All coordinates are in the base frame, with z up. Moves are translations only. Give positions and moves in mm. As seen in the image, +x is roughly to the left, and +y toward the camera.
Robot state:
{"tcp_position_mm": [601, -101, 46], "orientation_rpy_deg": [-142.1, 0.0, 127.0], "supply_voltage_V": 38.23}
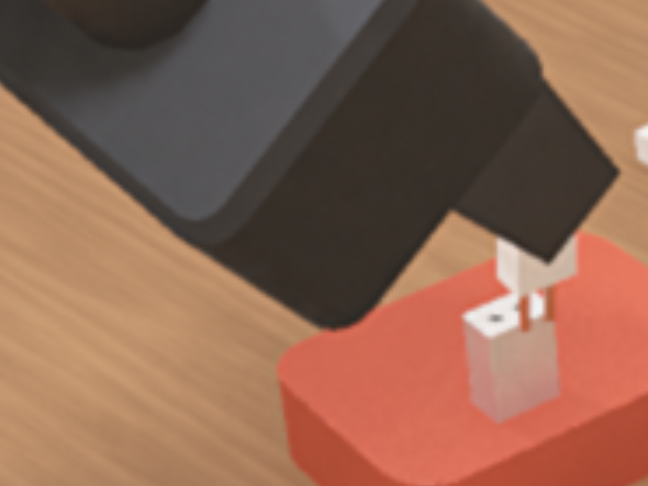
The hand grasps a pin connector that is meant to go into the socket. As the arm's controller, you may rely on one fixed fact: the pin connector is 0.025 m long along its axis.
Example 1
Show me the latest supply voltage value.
38.23 V

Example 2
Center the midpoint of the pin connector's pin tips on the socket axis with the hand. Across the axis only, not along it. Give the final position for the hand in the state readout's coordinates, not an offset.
[605, -106, 46]

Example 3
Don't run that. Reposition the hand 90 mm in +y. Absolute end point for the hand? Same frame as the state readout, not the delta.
[601, -11, 46]
